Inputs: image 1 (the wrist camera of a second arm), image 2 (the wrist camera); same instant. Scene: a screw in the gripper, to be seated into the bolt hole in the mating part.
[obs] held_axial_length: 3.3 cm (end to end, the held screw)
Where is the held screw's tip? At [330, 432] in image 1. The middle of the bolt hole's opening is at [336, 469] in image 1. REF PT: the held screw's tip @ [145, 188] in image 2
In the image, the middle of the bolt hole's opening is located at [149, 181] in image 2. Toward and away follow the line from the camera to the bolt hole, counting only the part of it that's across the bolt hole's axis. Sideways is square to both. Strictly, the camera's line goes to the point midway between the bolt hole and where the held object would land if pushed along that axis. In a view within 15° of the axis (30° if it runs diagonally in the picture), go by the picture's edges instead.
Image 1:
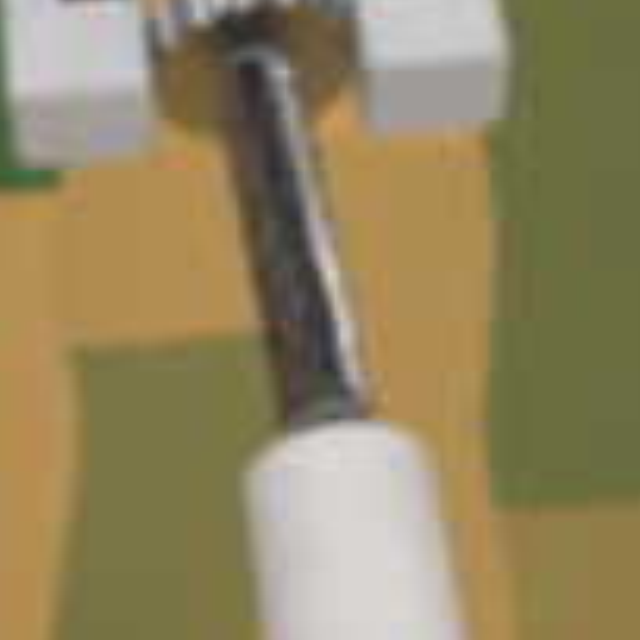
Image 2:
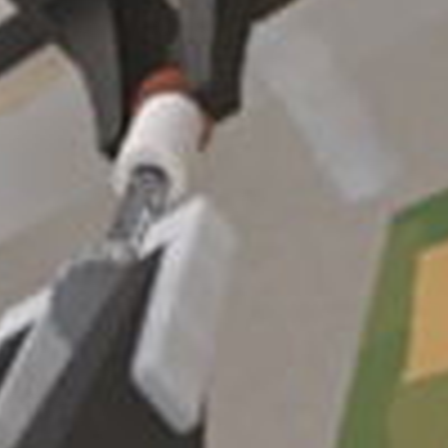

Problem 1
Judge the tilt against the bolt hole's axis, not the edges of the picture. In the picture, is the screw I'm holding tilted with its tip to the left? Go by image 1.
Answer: No
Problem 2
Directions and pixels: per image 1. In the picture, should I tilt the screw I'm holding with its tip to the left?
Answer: Yes
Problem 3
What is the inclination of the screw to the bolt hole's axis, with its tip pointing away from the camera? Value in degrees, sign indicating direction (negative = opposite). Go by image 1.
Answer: 0
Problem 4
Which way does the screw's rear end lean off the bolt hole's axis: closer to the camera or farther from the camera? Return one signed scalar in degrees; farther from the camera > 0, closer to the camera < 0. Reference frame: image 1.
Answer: 0
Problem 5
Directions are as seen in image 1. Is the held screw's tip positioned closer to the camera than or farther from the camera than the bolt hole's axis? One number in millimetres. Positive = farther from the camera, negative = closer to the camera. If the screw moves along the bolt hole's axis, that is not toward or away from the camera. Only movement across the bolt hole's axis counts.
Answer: -0.1
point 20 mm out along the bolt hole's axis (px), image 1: [293, 206]
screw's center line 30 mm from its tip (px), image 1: [251, 58]
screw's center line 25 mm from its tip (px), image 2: [117, 277]
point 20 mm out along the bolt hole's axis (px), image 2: [123, 249]
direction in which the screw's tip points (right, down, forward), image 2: [-0.03, -0.30, 0.95]
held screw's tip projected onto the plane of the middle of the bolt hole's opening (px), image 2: [148, 180]
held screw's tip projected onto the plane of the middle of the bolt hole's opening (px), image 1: [336, 468]
